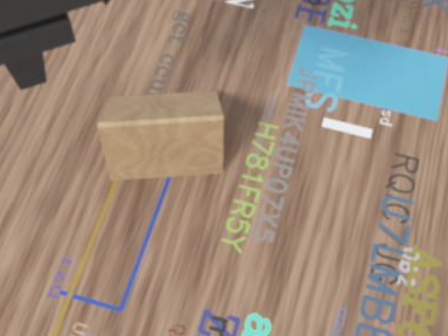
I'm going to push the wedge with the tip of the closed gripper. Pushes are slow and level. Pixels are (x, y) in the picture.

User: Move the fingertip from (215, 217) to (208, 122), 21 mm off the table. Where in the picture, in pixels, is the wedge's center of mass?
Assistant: (163, 129)

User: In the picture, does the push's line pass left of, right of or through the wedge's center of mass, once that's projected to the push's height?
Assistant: Right of it

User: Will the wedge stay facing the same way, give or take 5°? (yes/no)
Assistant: no
